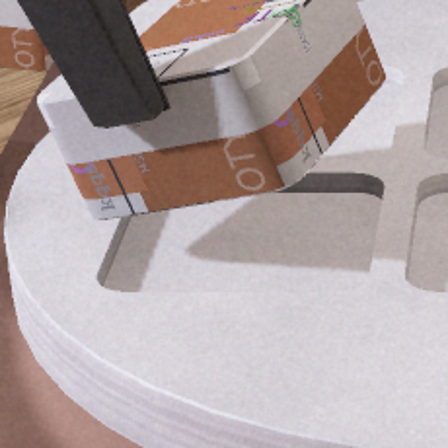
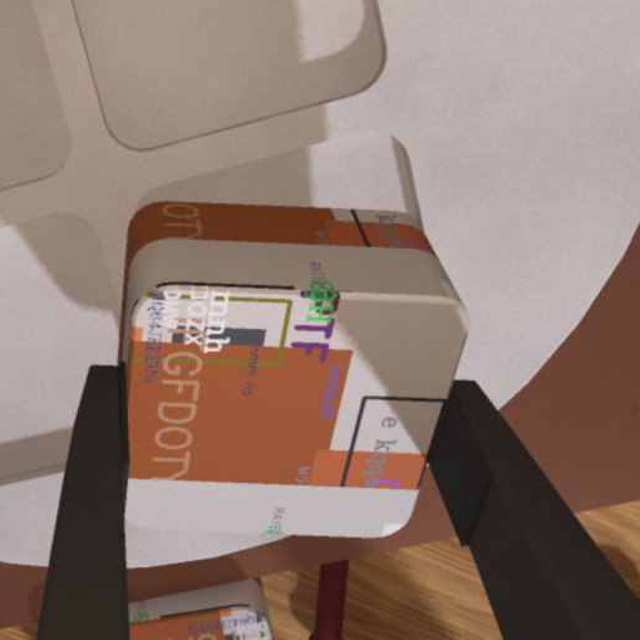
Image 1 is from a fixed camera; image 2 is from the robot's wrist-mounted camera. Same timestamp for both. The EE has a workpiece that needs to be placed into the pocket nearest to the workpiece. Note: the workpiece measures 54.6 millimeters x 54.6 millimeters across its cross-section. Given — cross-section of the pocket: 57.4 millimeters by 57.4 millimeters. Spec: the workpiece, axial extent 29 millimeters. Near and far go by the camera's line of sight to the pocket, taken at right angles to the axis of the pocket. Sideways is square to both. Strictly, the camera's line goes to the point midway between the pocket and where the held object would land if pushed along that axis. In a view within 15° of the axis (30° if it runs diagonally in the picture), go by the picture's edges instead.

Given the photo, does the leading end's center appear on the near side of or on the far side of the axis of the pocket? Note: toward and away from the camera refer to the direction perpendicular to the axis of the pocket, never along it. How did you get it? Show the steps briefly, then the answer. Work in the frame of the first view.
The first view: leading end at x=242, y=146, pocket at x=246, y=229
The second view: leading end at x=258, y=326, pocket at x=291, y=290
Let g be the gap along the axis, d the offset away from the first view's camera, and s the offset to the right in the first view
s ≈ 0.5 mm
In the first view it looks 18.1 mm out along the axis: 0.89 g + 0.45 d = 18.1
In the second view it looks -8.6 mm across the axis (right is positive): -1.0 d + 0.02 s = -8.6
Solving: g = 16.0 mm, d = 8.6 mm
=> Far side
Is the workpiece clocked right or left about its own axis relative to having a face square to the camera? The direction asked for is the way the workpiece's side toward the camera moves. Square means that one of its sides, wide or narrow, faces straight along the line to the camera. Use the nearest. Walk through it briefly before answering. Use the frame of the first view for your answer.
Across its leading end, its midline runs from x=144, y=163 to x=345, y=128
Square to the camera, that would run from x=128, y=194 to x=354, y=98
So it's rolled about 36° left
=> Left
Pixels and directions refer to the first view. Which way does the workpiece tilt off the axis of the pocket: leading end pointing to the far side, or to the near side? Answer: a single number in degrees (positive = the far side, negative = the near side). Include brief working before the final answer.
If it were straight, the workpiece would be seen about 66° from end-on
It's seen about 71° from end-on
Its rear end leans 71 - 66 = 5° to the far side, so its leading end points to the near side
=> -5
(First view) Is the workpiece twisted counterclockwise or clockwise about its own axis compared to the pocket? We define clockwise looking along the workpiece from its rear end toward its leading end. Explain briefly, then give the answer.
Across its leading end, its midline runs from x=144, y=163 to x=345, y=128
Matched to the pocket, that would run from x=130, y=181 to x=355, y=110
So it's rolled about 19° clockwise
=> Clockwise
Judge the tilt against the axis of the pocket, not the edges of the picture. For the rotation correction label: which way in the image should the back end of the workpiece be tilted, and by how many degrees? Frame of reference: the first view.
Right, 18°
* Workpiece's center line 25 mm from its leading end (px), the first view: x=197, y=45
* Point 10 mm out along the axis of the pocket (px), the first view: x=243, y=188
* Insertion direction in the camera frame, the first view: [0.01, 0.89, 0.46]
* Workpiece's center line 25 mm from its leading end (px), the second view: x=278, y=408
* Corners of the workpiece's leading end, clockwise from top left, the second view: x=132, y=200, x=425, y=213, x=367, y=434, x=115, y=424
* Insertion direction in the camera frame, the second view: [0.09, -0.26, 0.96]
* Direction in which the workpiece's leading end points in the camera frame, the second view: [0.01, -0.55, 0.83]
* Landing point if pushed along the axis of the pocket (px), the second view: x=252, y=304
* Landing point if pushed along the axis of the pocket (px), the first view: x=247, y=211
